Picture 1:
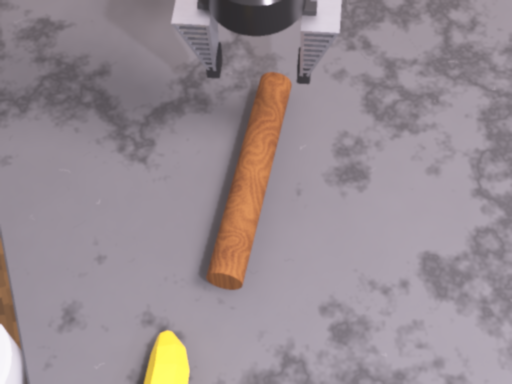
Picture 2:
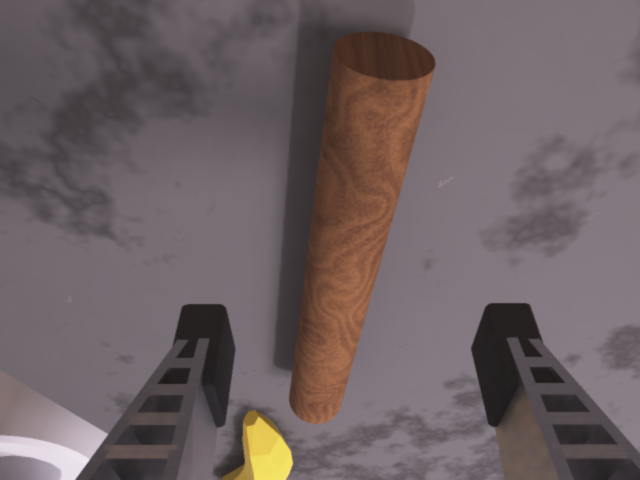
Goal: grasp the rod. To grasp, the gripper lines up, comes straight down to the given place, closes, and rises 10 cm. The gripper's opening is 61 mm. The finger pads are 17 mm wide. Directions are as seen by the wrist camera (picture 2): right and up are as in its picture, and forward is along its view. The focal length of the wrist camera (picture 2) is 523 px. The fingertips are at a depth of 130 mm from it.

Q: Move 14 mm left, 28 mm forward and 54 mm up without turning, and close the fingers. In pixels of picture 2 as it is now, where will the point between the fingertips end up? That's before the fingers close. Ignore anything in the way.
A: (302, 134)

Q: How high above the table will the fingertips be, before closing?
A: 20 mm

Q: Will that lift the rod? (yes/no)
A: no

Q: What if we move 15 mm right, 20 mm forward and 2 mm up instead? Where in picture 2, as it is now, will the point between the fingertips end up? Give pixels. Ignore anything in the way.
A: (402, 310)

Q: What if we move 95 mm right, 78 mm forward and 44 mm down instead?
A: (580, 405)

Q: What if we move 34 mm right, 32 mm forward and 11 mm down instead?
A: (455, 345)
